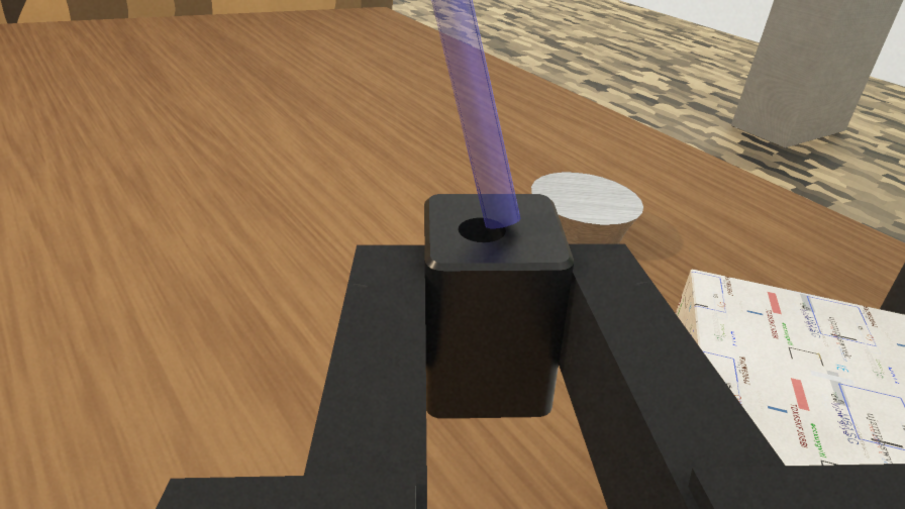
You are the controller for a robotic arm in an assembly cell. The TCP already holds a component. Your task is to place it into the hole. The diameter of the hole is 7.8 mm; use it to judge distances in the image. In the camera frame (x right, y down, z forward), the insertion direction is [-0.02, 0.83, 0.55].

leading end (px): [503, 222]
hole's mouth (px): [481, 229]
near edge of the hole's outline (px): [480, 242]
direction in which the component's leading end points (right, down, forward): [0.24, 0.92, 0.31]
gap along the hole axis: 1.2 mm
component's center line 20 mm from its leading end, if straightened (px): [511, 104]
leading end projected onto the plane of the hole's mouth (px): [502, 228]
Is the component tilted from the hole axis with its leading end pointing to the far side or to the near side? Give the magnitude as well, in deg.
13.8° to the near side
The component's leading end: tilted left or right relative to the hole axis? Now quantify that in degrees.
16.2° right
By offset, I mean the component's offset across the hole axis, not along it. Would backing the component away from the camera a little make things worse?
Yes
